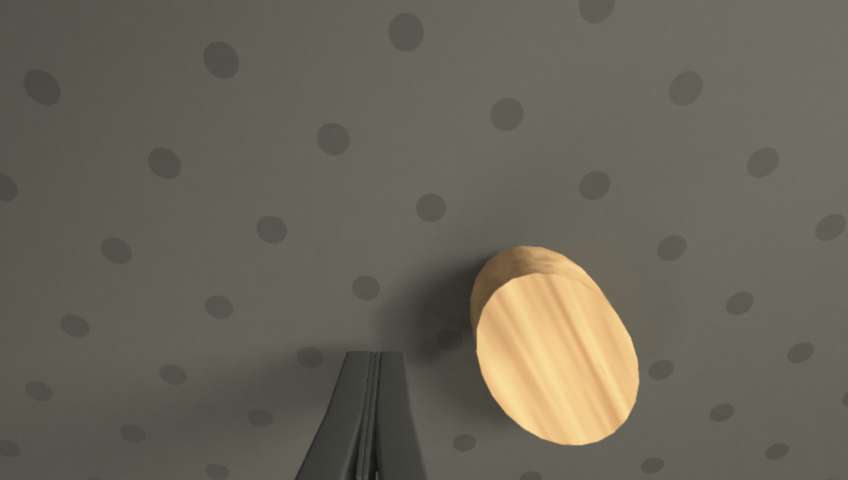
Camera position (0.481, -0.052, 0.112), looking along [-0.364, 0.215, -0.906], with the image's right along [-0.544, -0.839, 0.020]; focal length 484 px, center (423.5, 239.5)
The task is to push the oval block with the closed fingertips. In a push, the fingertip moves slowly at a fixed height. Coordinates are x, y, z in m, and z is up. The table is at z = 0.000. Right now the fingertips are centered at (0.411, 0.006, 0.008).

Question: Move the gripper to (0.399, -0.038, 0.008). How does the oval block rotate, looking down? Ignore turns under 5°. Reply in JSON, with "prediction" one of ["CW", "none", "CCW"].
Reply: {"prediction": "CW"}

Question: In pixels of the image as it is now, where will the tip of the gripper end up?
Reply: (541, 336)

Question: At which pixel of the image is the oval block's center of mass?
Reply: (552, 349)
